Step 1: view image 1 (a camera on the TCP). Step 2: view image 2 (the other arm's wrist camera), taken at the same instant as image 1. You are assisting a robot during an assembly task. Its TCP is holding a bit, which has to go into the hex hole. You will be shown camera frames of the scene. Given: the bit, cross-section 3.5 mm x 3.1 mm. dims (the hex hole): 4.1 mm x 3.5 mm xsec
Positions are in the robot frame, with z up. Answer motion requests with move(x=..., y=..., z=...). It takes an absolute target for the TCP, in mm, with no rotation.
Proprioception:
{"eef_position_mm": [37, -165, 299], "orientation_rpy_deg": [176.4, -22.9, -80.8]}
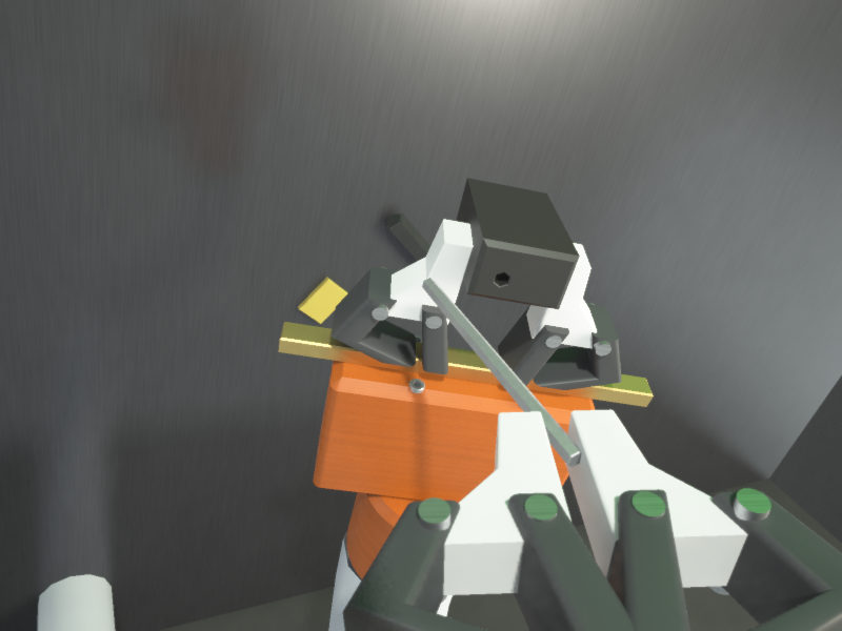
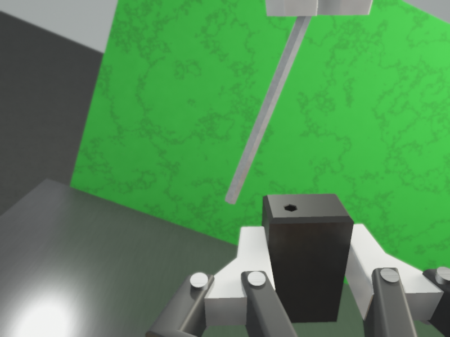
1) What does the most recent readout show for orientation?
[176.4, -22.9, -80.8]
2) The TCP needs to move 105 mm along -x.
move(x=-68, y=-165, z=299)
